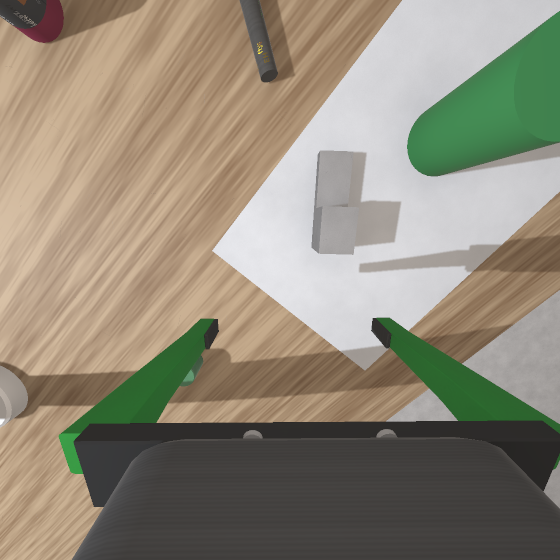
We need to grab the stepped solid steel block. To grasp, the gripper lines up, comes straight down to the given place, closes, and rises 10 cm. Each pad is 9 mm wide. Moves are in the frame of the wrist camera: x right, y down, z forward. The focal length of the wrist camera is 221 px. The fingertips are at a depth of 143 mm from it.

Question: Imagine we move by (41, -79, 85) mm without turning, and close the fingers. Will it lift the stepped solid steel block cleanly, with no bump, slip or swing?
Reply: Yes.

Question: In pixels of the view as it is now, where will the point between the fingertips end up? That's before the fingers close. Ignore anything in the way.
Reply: (329, 231)

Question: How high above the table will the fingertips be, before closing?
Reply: 12 mm

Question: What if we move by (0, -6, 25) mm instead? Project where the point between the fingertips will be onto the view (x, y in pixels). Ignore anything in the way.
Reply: (292, 310)

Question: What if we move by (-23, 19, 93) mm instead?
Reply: (267, 325)

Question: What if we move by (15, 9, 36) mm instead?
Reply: (310, 326)

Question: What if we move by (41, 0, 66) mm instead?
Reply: (334, 310)

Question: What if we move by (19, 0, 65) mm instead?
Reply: (310, 310)

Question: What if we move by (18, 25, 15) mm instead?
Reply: (318, 355)

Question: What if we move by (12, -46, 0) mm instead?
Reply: (313, 253)

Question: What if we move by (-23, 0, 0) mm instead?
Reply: (259, 324)
